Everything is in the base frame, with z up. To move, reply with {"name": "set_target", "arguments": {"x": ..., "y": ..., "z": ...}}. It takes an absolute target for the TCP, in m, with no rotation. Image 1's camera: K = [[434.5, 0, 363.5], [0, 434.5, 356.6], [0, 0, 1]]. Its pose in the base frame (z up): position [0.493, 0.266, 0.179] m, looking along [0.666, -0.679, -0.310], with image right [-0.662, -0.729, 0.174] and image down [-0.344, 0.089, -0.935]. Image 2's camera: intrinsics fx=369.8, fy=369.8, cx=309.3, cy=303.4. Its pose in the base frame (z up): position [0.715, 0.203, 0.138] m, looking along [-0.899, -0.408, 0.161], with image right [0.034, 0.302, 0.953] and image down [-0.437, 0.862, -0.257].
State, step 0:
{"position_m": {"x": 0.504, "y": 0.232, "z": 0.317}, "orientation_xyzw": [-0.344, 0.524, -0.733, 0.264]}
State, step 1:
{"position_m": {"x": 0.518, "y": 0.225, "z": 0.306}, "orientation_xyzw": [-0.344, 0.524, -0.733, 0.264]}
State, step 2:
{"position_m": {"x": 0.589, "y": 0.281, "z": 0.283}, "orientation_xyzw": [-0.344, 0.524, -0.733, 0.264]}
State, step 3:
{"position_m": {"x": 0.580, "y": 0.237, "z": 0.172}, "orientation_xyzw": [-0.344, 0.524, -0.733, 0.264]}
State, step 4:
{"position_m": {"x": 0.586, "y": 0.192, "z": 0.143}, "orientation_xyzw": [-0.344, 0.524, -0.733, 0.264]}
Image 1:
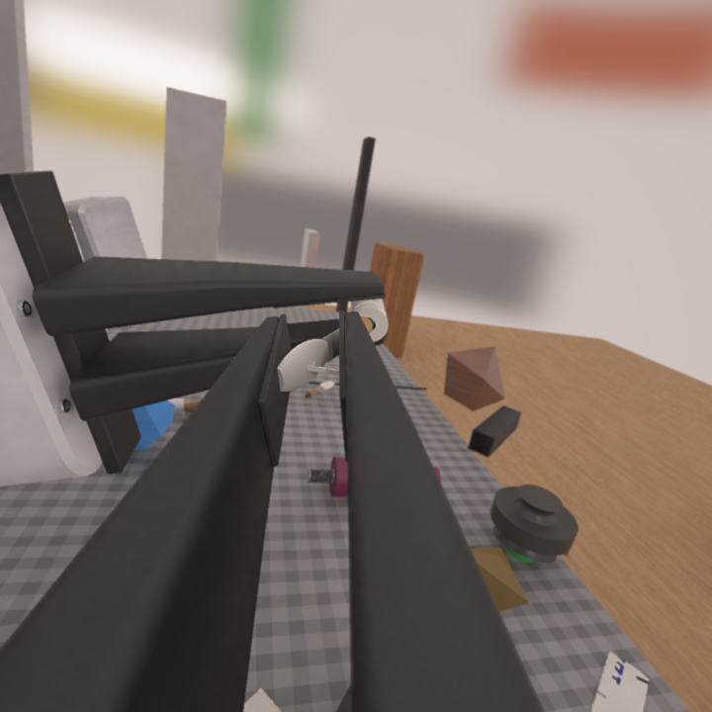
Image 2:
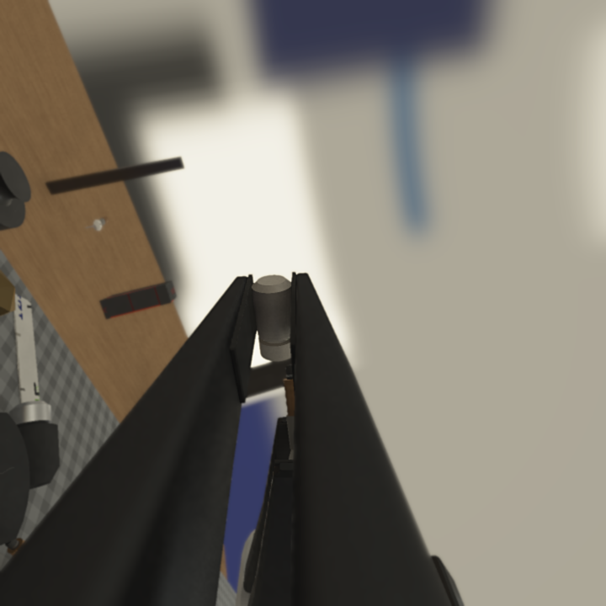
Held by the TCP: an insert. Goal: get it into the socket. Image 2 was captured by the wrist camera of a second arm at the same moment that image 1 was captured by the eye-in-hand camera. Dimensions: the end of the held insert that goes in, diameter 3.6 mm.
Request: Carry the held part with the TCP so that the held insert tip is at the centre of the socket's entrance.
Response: {"name": "set_target", "arguments": {"x": 0.590, "y": 0.187, "z": 0.140}}
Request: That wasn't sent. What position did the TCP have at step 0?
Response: {"x": 0.504, "y": 0.232, "z": 0.317}
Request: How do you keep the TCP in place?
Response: {"name": "set_target", "arguments": {"x": 0.586, "y": 0.192, "z": 0.143}}
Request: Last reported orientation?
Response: [-0.344, 0.524, -0.733, 0.264]
